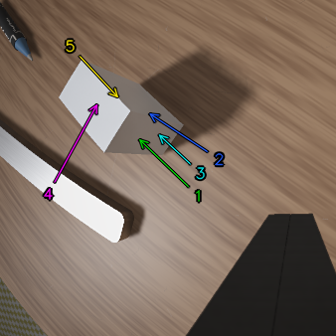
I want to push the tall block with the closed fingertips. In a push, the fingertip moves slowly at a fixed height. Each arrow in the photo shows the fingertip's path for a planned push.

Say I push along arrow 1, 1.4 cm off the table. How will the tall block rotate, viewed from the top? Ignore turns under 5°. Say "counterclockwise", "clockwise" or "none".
clockwise
